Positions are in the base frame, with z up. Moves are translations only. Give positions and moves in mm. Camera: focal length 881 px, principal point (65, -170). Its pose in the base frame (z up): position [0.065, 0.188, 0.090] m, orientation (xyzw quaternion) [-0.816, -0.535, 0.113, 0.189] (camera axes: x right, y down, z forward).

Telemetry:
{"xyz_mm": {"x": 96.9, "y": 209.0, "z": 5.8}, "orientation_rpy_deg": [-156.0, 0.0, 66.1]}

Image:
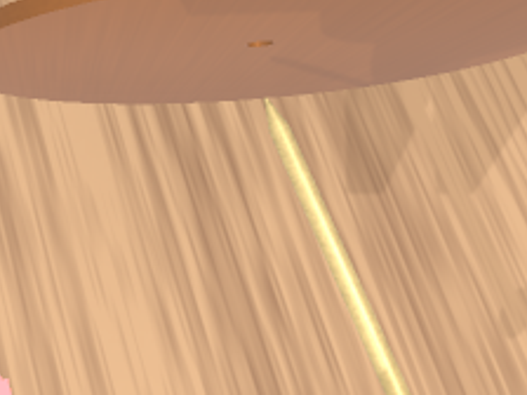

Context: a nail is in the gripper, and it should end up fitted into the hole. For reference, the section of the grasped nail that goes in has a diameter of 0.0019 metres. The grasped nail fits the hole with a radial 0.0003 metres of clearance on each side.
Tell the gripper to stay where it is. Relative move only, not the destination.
{"x": 0.0, "y": 0.0, "z": 0.0}
